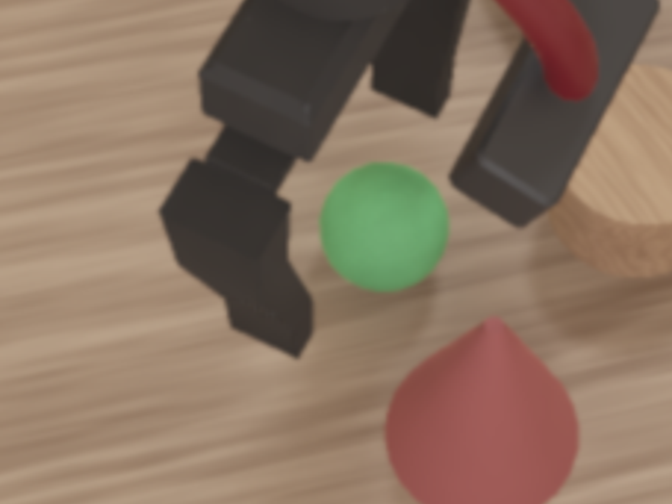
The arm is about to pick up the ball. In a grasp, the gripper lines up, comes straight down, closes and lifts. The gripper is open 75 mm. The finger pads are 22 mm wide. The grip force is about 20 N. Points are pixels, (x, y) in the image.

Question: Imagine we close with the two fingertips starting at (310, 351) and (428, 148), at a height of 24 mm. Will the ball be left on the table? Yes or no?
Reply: No
